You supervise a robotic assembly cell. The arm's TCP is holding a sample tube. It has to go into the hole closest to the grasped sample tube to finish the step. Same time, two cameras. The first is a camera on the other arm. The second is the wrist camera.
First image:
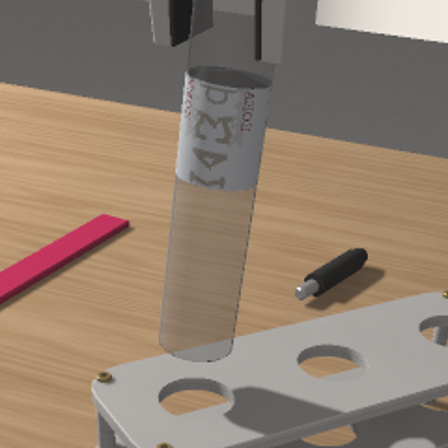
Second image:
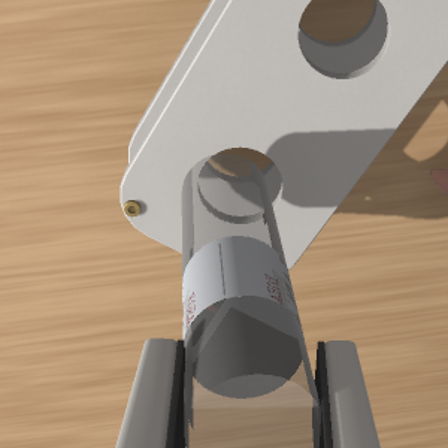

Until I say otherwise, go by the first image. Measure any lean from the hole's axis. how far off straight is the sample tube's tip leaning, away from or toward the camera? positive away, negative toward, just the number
-3°
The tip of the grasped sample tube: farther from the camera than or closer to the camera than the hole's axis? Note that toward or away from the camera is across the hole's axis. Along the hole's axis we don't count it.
Farther
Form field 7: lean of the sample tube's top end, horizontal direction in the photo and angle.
Right, 5°
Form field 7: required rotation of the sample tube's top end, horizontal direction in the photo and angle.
Left, 5°
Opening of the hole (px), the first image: (196, 397)
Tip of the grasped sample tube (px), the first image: (195, 346)
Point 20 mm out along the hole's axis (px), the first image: (198, 331)
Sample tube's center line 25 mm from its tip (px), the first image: (206, 257)
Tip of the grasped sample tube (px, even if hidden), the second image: (225, 193)
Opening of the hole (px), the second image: (240, 186)
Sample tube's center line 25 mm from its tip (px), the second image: (231, 239)
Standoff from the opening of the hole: 1.24 cm
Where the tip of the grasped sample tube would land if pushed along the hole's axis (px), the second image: (225, 169)
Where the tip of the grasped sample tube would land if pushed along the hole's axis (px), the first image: (194, 386)
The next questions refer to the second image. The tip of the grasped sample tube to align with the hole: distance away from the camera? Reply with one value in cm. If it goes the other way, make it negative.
0.46
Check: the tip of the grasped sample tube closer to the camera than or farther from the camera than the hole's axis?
Closer
